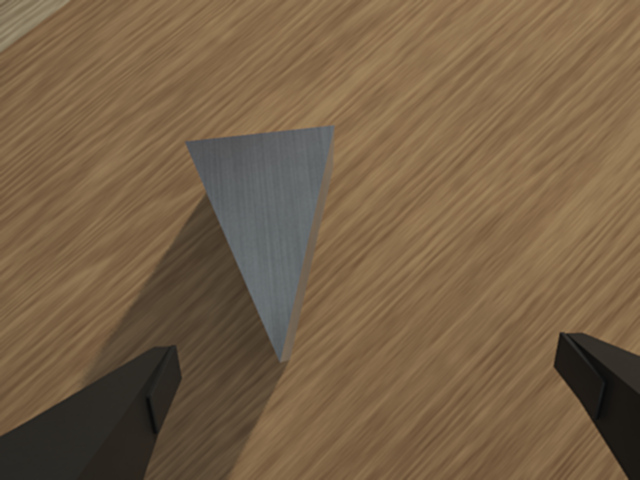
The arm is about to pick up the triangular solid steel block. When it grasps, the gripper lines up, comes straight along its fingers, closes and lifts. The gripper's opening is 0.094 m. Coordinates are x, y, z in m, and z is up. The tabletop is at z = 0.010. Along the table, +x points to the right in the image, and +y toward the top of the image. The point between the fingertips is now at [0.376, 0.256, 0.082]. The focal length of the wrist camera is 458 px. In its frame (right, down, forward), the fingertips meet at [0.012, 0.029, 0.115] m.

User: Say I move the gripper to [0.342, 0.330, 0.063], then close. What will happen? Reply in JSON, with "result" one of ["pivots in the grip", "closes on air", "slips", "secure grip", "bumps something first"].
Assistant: {"result": "closes on air"}
